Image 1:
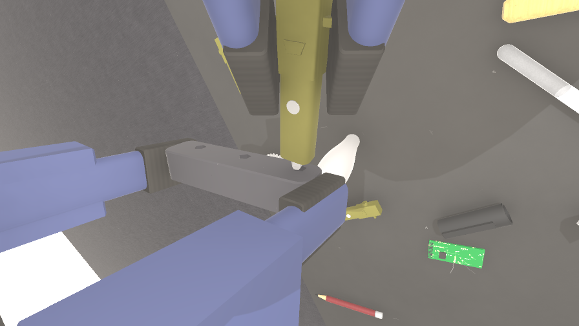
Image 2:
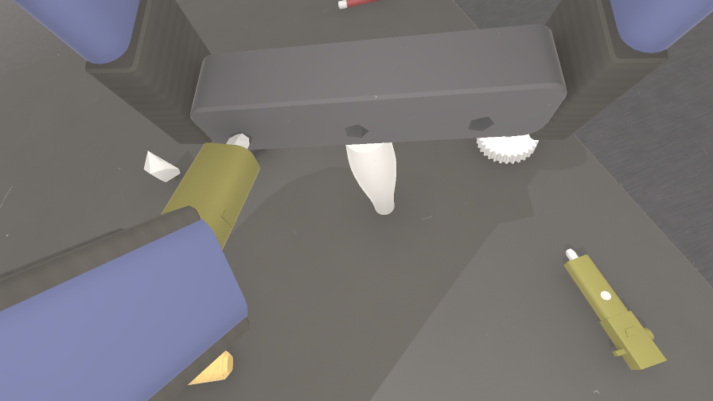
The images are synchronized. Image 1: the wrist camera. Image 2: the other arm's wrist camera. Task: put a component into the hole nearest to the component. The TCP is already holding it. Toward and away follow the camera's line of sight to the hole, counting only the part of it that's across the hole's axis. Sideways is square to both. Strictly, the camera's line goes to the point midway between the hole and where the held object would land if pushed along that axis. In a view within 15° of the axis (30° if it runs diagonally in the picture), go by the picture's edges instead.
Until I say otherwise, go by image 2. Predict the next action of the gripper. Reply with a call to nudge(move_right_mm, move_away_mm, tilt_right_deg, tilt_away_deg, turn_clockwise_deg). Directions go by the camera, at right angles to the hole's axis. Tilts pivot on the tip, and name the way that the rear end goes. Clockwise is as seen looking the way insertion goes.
nudge(-0.1, 1.2, 14, 6, 1)
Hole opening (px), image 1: x=299, y=168
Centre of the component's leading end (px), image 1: x=296, y=167
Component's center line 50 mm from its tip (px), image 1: x=303, y=37
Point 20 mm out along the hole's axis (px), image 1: x=299, y=120
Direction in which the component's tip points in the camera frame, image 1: [-0.02, 0.79, 0.61]
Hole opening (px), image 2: x=242, y=138
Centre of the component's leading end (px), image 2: x=242, y=137
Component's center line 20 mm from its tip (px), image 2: x=206, y=205
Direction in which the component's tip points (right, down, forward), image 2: [0.21, -0.83, 0.52]
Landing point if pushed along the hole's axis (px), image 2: x=243, y=135
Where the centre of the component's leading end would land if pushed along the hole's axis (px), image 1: x=296, y=168
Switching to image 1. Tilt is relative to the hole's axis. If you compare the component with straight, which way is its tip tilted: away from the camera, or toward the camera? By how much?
Away from the camera, 15 degrees
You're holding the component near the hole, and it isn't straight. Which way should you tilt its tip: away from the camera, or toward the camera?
toward
